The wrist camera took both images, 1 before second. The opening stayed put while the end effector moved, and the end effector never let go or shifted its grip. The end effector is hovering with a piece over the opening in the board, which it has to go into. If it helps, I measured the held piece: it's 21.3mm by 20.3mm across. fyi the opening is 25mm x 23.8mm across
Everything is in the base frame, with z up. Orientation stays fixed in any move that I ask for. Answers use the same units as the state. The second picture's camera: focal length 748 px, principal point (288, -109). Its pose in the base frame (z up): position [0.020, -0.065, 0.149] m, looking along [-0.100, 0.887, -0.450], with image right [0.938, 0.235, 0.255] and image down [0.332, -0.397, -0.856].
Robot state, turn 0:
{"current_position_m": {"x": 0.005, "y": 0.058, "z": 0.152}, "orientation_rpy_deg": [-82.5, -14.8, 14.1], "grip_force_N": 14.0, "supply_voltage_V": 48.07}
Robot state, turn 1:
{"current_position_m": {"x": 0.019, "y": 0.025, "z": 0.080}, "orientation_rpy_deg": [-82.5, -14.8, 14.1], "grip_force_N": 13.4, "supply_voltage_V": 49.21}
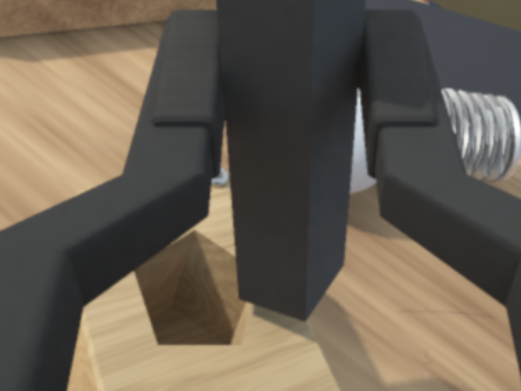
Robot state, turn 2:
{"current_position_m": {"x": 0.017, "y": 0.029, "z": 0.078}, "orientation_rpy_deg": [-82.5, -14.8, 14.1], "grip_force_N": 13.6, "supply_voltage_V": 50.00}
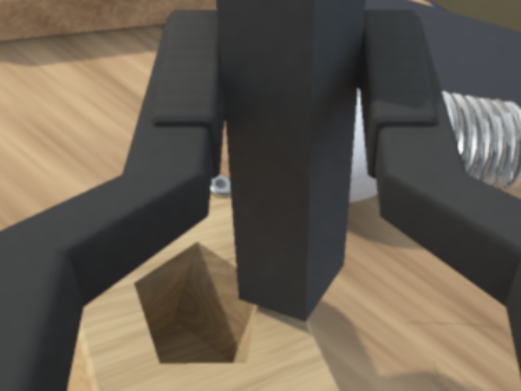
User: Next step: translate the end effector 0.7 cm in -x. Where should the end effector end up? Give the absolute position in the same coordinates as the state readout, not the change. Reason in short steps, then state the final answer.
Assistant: Now at {"x": 0.017, "y": 0.029, "z": 0.078}
Move by {"x": -0.007, "y": 0.000, "z": 0.000}
x: 0.017 - 0.007 = 0.010
y: 0.029 + 0.000 = 0.029
z: 0.078 + 0.000 = 0.078
=> {"x": 0.010, "y": 0.029, "z": 0.078}

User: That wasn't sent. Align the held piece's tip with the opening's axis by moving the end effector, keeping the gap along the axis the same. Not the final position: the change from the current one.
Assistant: {"x": -0.013, "y": -0.011, "z": 0.000}
